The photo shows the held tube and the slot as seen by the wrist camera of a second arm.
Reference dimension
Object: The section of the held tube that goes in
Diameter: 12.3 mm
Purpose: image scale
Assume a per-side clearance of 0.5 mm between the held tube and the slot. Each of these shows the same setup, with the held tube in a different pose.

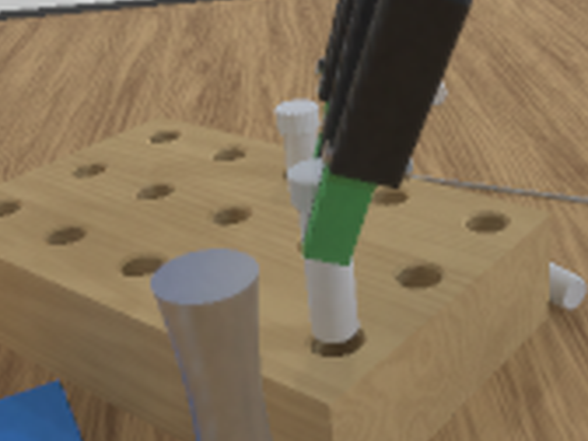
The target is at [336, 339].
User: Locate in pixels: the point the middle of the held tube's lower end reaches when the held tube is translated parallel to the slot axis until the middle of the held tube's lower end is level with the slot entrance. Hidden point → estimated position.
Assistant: [336, 339]
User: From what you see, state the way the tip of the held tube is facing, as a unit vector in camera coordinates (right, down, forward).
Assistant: [0.06, 0.87, 0.49]

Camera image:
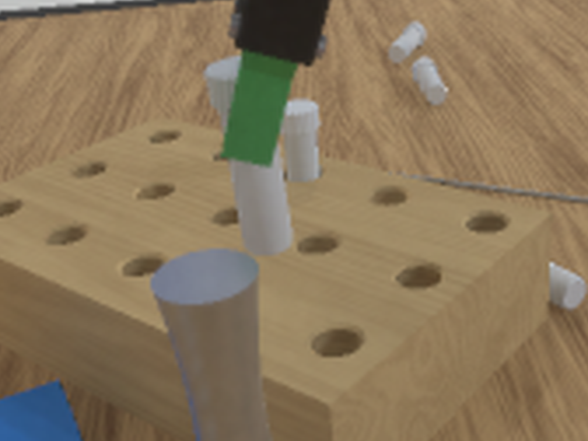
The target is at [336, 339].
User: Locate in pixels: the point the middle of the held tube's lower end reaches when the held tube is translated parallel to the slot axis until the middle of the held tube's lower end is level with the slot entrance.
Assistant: [282, 342]
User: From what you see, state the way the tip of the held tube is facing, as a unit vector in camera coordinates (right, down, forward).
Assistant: [0.09, 0.85, 0.52]

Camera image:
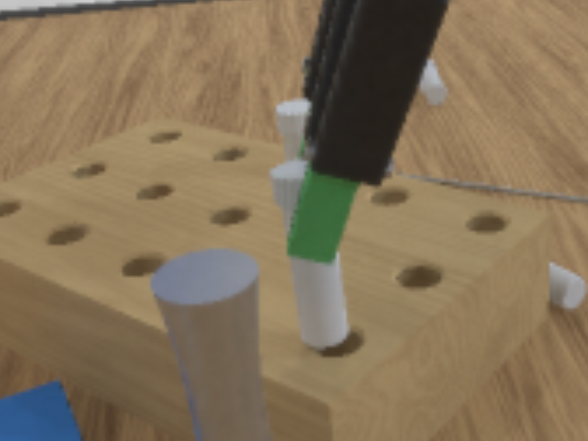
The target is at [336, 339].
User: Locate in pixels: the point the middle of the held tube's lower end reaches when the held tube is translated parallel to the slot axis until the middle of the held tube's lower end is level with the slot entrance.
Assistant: [326, 346]
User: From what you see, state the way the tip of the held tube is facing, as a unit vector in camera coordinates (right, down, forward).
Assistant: [0.10, 0.91, 0.40]

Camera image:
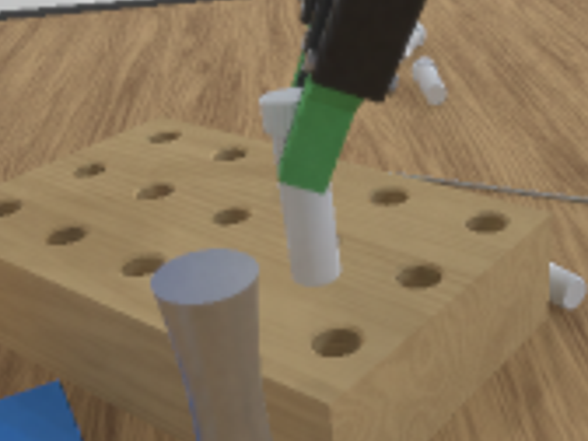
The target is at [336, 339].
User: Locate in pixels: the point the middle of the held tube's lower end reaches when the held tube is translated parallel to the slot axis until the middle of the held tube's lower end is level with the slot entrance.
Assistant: [324, 348]
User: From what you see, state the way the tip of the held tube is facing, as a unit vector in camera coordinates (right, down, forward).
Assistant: [0.10, 0.91, 0.39]

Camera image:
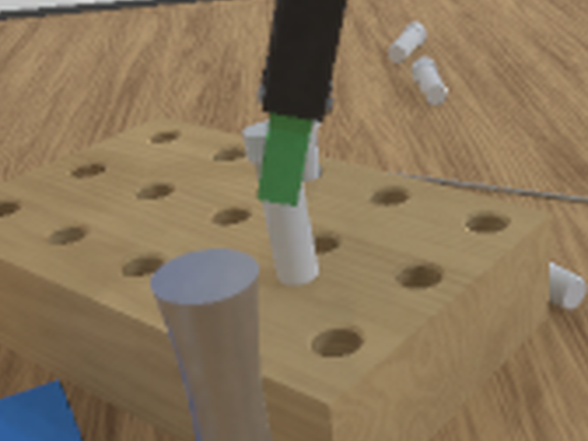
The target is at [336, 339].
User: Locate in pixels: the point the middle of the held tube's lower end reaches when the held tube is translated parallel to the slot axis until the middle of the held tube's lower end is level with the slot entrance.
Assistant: [299, 278]
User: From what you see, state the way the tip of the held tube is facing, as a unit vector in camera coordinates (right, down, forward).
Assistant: [0.14, 0.90, 0.41]

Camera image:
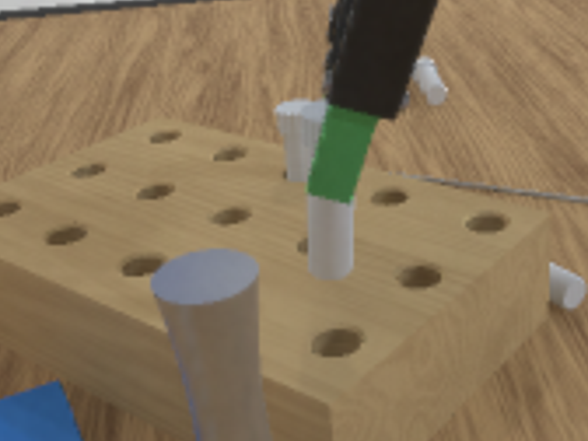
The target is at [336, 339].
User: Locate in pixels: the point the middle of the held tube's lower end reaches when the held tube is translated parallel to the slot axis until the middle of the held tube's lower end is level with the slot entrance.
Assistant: [333, 310]
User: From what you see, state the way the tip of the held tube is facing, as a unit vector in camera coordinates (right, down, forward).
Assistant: [-0.03, 0.84, 0.53]

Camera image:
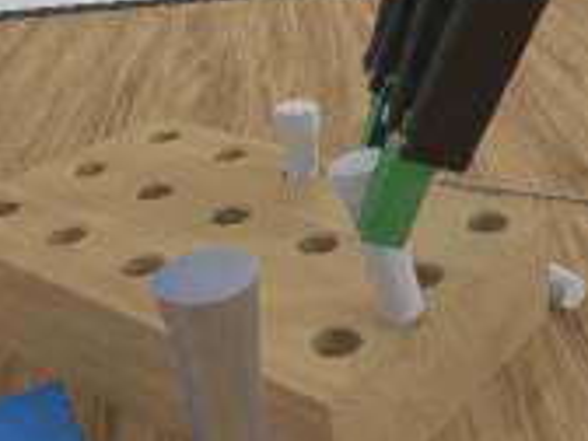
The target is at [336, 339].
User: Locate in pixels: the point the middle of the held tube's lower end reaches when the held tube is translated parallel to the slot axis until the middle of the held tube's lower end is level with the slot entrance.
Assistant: [402, 315]
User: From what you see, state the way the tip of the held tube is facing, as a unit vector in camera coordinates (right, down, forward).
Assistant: [0.25, 0.84, 0.48]

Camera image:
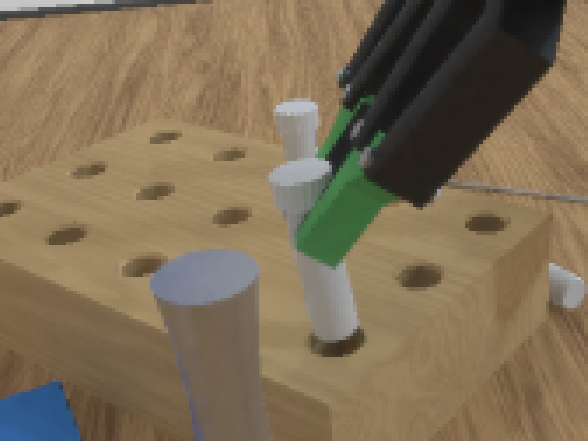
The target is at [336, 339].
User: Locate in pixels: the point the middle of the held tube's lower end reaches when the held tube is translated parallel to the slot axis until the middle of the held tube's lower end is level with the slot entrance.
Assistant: [336, 336]
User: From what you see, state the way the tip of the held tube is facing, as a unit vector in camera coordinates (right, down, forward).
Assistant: [0.17, 0.86, 0.47]
